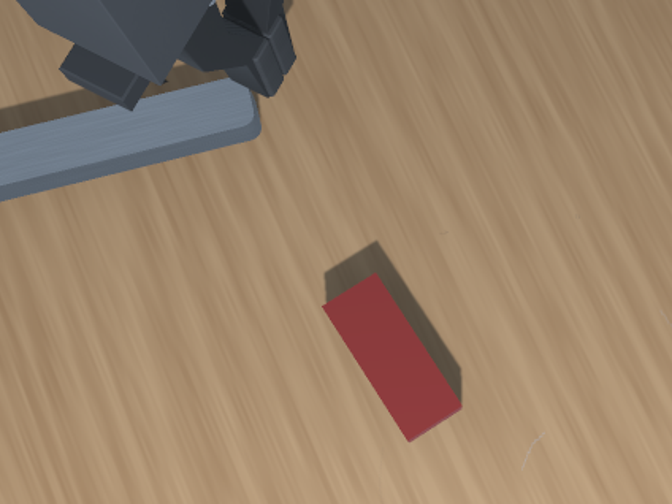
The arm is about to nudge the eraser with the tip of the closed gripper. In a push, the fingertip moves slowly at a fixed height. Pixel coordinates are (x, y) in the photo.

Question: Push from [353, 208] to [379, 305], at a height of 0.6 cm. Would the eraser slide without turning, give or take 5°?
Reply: Yes

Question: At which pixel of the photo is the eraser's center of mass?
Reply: [392, 358]

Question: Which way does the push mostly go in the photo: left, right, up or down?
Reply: down
